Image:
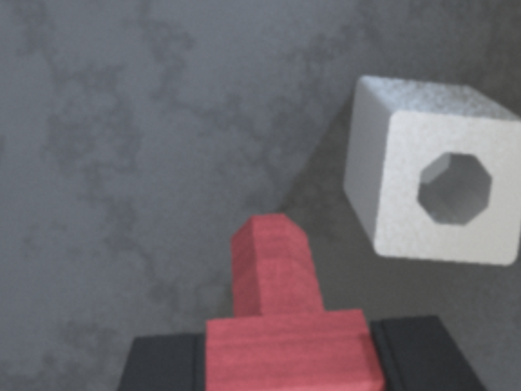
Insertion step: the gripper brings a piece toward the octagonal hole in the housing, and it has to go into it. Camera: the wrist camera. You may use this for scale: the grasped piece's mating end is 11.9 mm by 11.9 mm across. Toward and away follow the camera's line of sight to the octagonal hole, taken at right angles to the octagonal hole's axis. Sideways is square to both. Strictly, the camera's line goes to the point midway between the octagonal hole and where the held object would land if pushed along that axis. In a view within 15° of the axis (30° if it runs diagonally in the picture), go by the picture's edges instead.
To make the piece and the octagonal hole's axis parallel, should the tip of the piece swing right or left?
left
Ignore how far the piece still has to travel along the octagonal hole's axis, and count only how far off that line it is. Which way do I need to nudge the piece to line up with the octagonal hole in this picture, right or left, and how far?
Right, 32 mm
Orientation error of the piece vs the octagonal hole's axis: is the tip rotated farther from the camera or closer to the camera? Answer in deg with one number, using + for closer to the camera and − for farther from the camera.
3
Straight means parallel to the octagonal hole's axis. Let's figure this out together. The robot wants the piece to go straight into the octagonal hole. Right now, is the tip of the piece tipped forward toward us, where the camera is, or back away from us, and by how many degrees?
Forward toward us, 3 degrees.
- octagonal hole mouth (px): (454, 189)
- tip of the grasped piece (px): (268, 250)
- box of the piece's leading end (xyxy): [230, 214, 306, 285]
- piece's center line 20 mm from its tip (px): (276, 303)
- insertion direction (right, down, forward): [-0.12, -0.17, 0.98]
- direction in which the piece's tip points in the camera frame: [-0.11, -0.23, 0.97]
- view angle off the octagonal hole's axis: 20°
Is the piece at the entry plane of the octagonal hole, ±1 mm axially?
no
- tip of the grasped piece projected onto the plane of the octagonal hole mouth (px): (265, 234)
